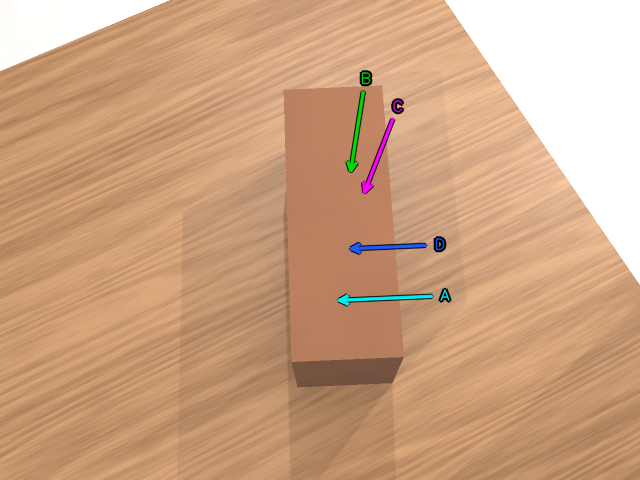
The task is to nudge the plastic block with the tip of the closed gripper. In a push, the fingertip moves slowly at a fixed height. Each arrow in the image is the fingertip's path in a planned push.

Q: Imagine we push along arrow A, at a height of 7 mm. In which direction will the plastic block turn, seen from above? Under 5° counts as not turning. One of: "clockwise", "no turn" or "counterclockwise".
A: clockwise

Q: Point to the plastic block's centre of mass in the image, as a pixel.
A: (339, 239)
